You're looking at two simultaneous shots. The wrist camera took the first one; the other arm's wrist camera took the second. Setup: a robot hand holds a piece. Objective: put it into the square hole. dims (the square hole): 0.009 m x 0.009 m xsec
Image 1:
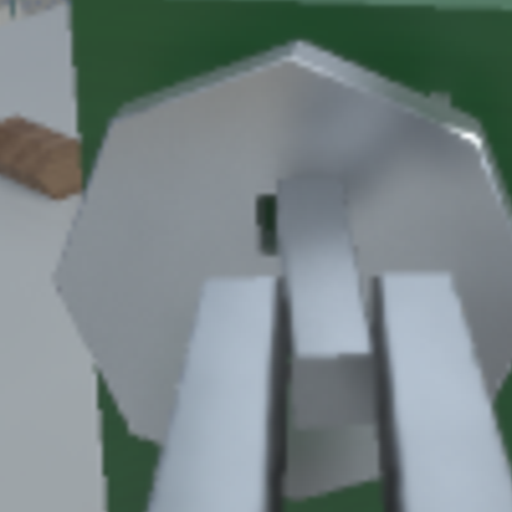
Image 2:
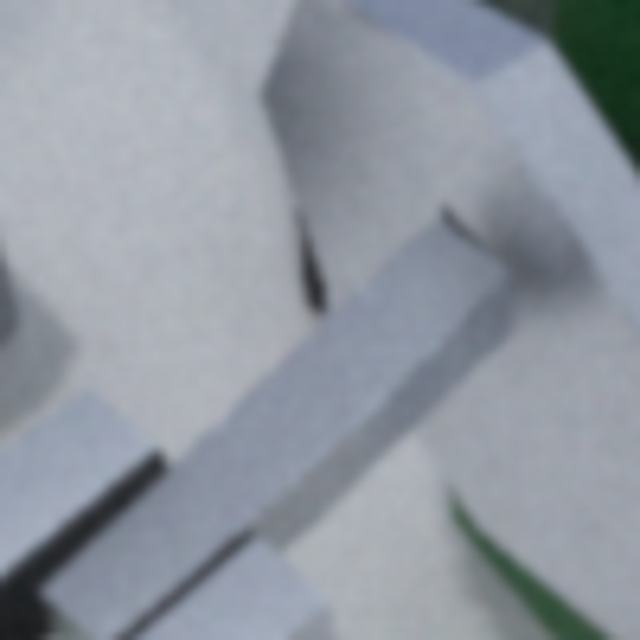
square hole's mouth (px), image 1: (290, 226)
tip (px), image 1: (309, 207)
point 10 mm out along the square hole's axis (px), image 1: (278, 258)
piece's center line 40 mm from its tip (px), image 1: (331, 364)
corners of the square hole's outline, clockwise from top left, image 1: (256, 193), (323, 197), (323, 258), (257, 254)
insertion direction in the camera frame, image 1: [0.11, -0.39, 0.91]
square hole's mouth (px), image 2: (474, 267)
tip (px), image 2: (475, 275)
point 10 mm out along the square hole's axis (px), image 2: (378, 327)
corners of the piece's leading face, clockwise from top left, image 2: (433, 216), (513, 272), (516, 333), (438, 278)
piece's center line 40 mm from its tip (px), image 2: (133, 600)
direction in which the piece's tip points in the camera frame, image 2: [0.67, -0.68, 0.30]
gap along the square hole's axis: 2.0 mm
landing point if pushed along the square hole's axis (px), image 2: (494, 263)
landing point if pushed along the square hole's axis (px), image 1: (311, 201)
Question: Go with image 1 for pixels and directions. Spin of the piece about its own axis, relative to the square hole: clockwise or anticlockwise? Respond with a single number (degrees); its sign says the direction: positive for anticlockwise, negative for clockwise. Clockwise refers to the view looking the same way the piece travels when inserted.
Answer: 1.3
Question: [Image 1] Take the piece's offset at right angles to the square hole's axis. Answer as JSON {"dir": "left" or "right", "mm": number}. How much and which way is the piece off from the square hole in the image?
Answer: {"dir": "right", "mm": 1.5}
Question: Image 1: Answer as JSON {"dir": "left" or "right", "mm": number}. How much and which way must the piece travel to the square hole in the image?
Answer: {"dir": "left", "mm": 1.5}
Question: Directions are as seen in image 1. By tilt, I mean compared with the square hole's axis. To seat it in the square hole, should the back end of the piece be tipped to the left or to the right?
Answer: left
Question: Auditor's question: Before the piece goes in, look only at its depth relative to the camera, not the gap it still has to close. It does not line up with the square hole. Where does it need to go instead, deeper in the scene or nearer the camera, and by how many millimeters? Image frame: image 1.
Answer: Deeper in the scene, 4.6 mm
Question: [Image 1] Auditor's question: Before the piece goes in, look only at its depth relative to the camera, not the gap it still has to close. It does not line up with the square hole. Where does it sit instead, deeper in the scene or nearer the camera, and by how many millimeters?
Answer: Nearer the camera, 4.6 mm
